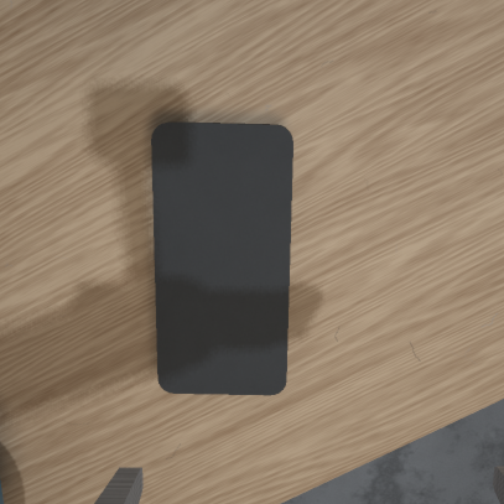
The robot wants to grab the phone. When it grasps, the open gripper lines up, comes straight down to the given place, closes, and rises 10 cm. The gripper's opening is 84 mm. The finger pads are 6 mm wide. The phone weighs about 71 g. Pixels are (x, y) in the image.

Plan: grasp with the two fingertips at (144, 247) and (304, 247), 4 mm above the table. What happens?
It's held firmly, and lifts cleanly.
